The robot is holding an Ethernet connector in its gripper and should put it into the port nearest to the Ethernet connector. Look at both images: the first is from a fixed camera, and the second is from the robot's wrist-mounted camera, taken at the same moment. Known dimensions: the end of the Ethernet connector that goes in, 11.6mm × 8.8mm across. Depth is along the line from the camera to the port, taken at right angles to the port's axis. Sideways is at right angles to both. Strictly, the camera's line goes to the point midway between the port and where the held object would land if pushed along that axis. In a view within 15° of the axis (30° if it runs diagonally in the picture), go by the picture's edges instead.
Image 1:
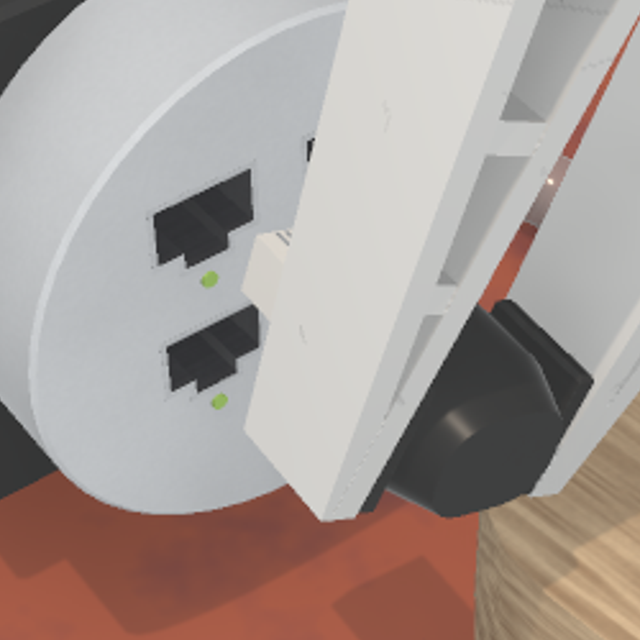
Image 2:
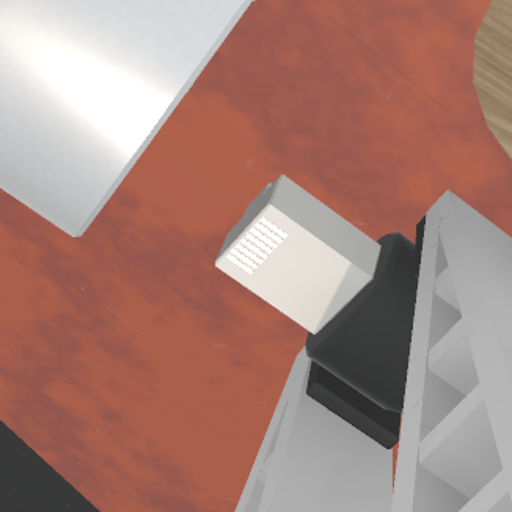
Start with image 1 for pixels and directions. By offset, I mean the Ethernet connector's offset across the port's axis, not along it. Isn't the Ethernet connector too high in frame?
Yes
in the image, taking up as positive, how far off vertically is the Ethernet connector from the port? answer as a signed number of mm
+3.6 mm
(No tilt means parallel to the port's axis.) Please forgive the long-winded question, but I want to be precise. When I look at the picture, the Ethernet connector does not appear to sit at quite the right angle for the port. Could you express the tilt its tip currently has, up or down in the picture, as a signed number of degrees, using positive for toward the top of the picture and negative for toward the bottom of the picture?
+3°
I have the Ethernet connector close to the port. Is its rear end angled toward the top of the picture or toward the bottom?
Bottom
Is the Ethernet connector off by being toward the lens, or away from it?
Toward the lens, 2.6 mm.
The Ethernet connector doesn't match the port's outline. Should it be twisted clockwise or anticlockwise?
anticlockwise
